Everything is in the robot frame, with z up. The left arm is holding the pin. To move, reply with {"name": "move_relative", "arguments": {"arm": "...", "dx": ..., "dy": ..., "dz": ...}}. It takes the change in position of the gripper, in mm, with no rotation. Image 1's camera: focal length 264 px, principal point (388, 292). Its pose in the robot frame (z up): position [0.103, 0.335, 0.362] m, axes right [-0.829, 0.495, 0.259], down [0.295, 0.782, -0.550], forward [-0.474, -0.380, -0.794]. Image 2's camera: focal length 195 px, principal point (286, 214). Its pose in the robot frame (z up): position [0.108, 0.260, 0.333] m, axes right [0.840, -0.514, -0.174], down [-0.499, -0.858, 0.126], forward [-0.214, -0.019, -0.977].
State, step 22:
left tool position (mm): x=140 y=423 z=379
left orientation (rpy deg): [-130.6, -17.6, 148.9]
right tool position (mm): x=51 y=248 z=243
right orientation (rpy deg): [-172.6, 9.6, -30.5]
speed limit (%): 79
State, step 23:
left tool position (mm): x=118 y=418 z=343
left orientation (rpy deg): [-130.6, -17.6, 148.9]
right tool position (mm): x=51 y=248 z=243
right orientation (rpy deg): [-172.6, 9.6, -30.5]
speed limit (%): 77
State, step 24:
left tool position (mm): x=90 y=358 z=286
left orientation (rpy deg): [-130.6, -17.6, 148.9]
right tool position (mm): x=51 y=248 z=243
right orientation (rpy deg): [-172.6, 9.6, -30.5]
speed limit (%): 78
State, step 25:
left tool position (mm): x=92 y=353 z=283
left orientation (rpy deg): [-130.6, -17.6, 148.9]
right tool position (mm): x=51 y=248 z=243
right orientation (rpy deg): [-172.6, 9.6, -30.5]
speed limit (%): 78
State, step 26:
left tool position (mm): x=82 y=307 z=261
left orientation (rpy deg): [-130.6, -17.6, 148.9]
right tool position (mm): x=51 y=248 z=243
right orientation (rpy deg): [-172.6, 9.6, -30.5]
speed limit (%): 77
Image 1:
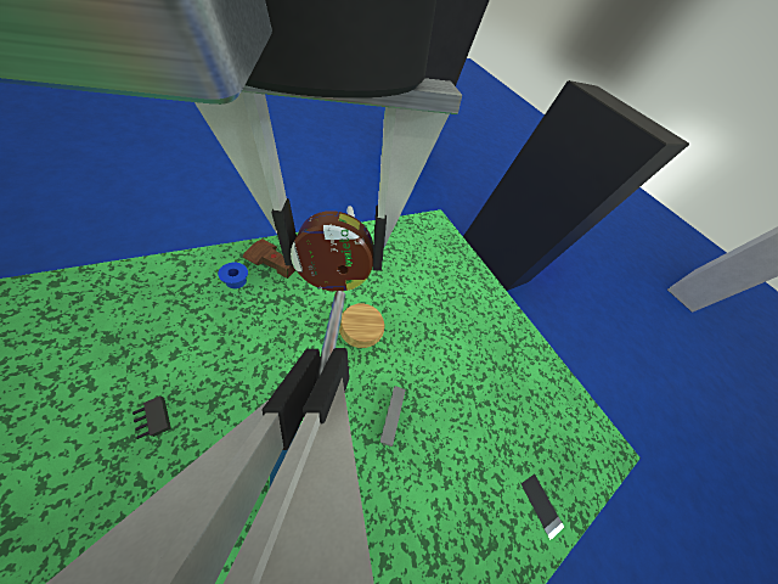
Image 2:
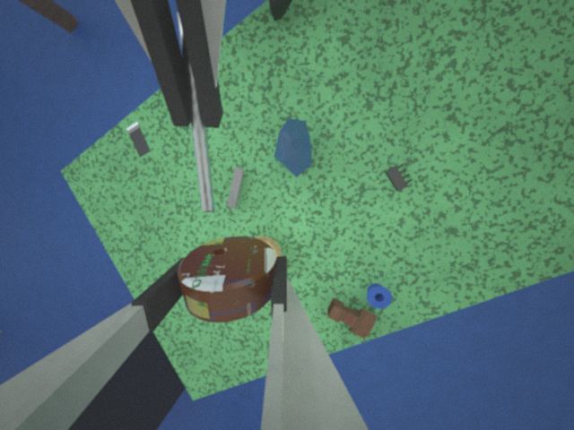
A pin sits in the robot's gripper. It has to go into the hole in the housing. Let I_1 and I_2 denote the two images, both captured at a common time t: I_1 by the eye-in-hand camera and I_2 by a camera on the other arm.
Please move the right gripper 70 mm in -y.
{"name": "move_relative", "arguments": {"arm": "right", "dx": 0, "dy": -70, "dz": 0}}
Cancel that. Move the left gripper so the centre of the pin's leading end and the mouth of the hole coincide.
{"name": "move_relative", "arguments": {"arm": "left", "dx": -10, "dy": -17, "dz": -7}}
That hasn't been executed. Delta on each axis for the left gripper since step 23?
x=-36 y=-111 z=-82
